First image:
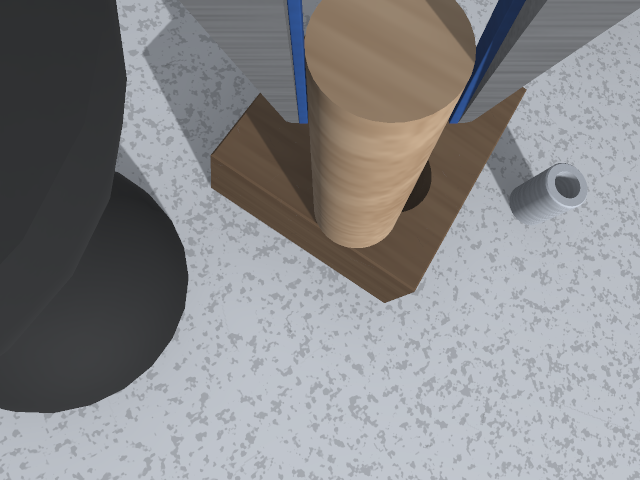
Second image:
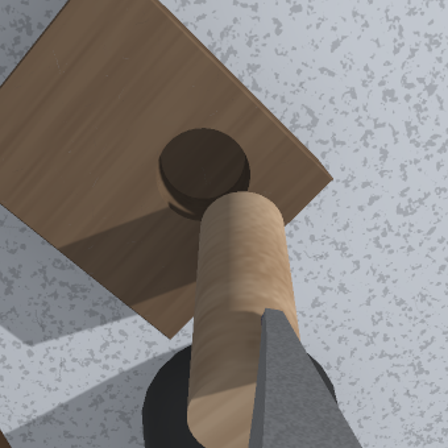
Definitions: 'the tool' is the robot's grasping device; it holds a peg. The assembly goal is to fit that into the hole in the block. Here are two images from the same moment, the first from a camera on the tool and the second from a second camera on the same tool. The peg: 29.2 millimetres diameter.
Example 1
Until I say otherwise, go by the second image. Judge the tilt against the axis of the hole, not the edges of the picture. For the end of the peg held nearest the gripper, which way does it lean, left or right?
left
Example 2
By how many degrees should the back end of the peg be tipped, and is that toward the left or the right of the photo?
3°, toward the right.
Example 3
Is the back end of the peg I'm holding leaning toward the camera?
No.
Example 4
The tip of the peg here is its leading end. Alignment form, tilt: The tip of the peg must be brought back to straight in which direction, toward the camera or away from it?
The tip must be brought back 12° away from the camera.
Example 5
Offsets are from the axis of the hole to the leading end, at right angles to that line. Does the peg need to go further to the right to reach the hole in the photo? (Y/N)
N
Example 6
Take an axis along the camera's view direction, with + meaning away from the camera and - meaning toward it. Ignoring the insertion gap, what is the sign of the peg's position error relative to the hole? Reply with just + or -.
+
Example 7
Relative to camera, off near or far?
Far
